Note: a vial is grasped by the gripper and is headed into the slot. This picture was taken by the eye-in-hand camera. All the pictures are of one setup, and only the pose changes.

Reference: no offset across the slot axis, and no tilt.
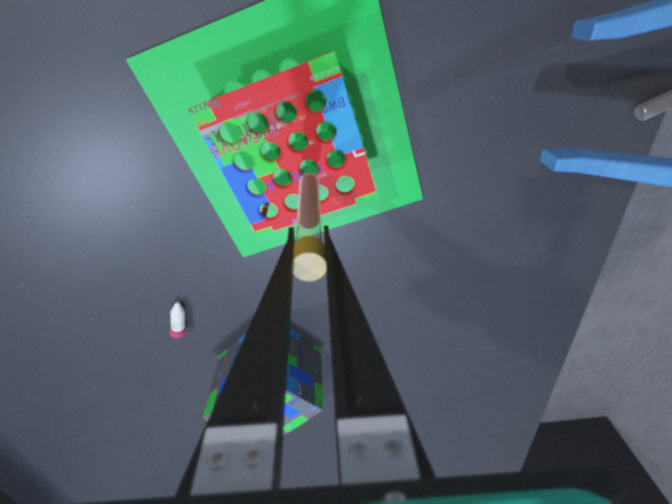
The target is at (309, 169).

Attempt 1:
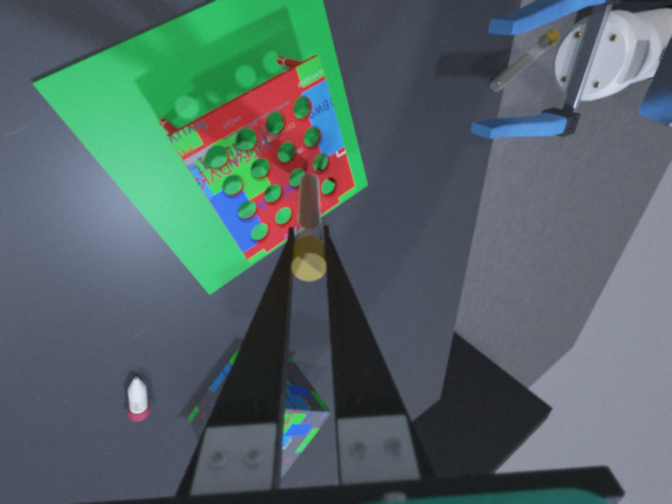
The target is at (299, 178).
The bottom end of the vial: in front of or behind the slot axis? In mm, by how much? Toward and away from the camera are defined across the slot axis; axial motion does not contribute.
0.1 mm behind
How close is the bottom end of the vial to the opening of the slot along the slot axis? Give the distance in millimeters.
10.1 mm

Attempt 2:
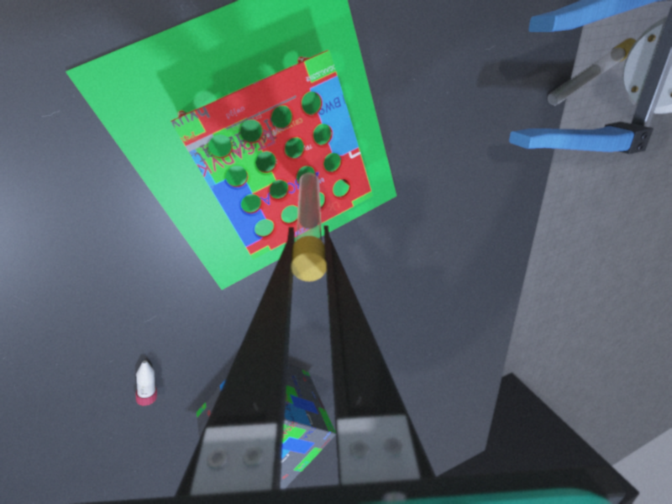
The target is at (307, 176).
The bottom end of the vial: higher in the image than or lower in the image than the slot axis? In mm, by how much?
1.7 mm lower
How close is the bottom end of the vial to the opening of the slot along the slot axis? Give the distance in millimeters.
4.0 mm

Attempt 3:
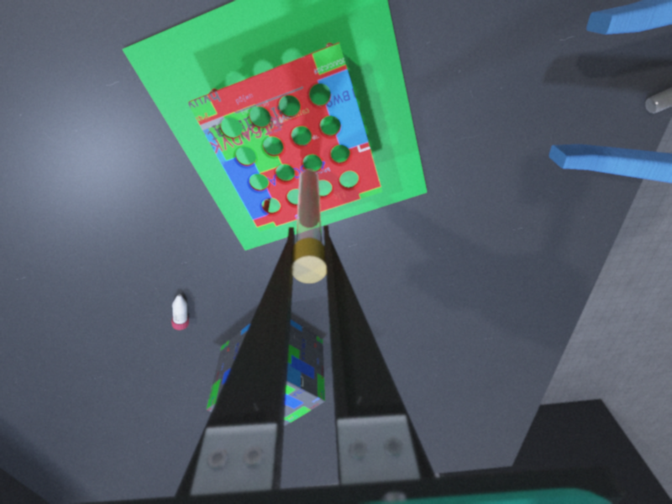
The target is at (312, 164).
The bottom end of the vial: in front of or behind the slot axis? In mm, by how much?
1.2 mm behind
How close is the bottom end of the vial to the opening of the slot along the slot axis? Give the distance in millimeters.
16.8 mm

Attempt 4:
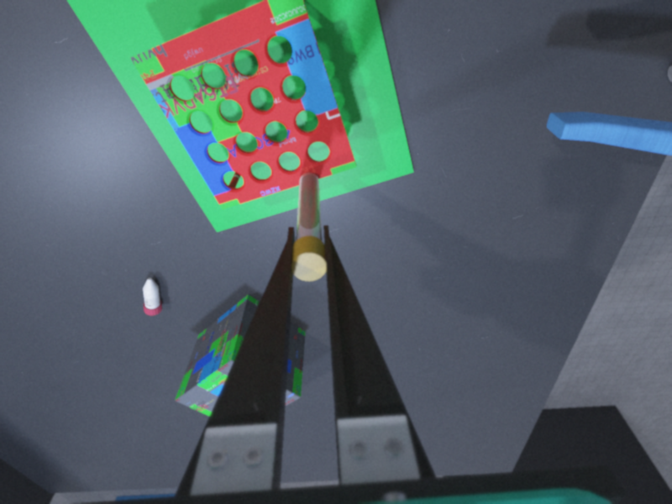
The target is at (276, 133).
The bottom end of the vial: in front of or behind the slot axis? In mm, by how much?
23.6 mm behind
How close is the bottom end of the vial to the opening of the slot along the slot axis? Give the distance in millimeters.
3.0 mm
